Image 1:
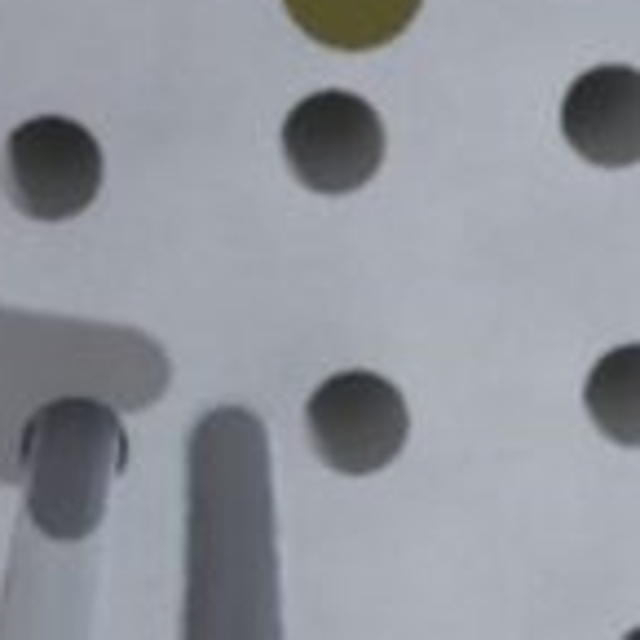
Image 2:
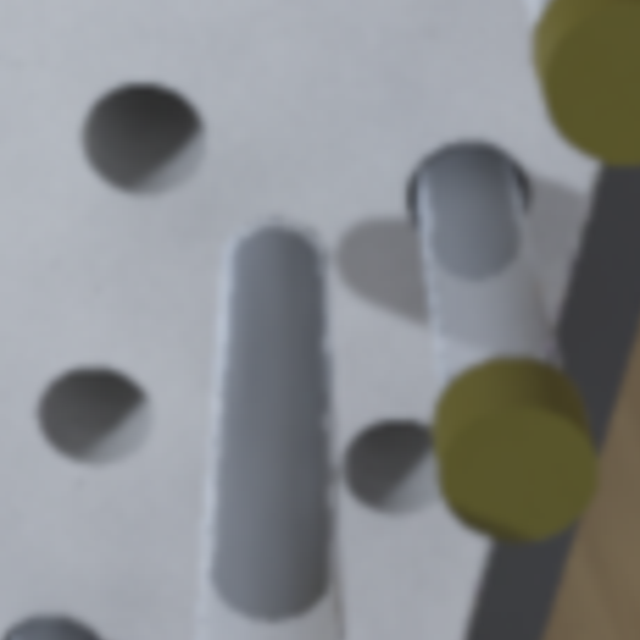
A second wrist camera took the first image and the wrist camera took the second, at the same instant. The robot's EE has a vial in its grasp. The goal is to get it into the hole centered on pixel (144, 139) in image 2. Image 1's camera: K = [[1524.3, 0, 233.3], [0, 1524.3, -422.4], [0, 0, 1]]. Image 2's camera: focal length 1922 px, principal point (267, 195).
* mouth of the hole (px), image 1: (356, 422)
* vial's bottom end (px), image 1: (230, 436)
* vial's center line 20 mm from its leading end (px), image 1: (232, 550)
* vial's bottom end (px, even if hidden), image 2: (275, 259)
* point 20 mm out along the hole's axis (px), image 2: (127, 223)
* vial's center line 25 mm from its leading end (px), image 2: (273, 386)
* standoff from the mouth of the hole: 10.5 mm
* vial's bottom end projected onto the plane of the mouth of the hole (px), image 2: (277, 214)
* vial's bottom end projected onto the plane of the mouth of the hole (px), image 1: (228, 387)
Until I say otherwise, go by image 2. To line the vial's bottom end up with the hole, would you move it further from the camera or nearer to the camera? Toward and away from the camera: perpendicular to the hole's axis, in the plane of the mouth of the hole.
nearer
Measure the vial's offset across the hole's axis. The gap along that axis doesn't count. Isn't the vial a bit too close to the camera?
No
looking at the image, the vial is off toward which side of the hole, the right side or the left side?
the right side
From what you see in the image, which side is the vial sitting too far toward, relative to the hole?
The right
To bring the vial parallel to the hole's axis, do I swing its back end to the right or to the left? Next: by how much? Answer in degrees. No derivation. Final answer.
0.6° left
